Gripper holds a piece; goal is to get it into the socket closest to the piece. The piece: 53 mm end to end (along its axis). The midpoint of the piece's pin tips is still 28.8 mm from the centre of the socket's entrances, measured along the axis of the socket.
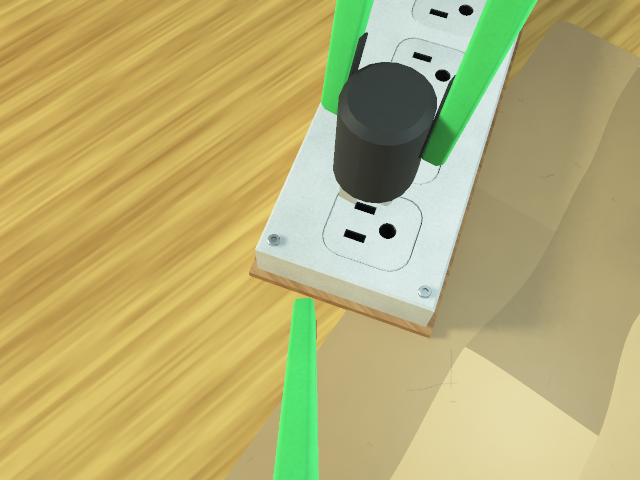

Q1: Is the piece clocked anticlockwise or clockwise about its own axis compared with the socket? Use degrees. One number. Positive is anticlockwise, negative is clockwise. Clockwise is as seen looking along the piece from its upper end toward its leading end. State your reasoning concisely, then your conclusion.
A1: Across its leading end, its midline runs from [349, 181] to [391, 203]
Matched to the socket, that would run from [347, 184] to [393, 199]
So it's rolled about 11° clockwise
Answer: -11
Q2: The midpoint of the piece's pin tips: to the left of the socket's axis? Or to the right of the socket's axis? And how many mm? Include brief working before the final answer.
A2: Leading end at [370, 192], socket at [372, 226]
Gap along the axis ≈ 28.8 mm
Pushed straight in, it lands at [363, 229]
Its miss has a component of 9.0 px to the left
Scale that way ≈ 2.63 px/mm
Offset = 9.0 / 2.63 = 3.4 mm
Answer: Left, 3.4 mm
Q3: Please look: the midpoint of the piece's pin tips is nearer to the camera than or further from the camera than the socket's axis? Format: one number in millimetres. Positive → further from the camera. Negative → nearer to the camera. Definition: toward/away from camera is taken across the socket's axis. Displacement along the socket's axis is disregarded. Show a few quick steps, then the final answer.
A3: Leading end at [370, 192], socket at [372, 226]
Gap along the axis ≈ 28.8 mm
Pushed straight in, it lands at [363, 229]
Its miss has a component of 4.9 px nearer to the camera
Scale that way ≈ 2.35 px/mm
Offset = 4.9 / 2.35 = 2.1 mm
Answer: -2.1
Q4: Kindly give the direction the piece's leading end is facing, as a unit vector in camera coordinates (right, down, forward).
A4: [-0.02, 0.42, 0.91]
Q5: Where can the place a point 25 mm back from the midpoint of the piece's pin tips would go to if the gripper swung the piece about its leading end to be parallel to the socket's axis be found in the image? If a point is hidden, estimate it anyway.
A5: [377, 152]
